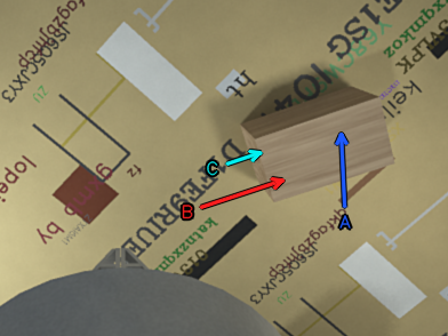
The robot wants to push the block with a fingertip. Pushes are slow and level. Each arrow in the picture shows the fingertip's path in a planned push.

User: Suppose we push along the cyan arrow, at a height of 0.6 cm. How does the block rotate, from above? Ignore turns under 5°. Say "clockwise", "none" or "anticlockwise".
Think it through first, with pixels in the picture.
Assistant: The push goes from [227, 163] to [260, 152].
In the picture, it goes mostly right.
The center of mass is at [313, 142]. Projected to the push's height, it's at [307, 138].
The push's line passes through the center of mass.
Pushing right, through the center of mass, slides it with almost no turn.
Answer: none
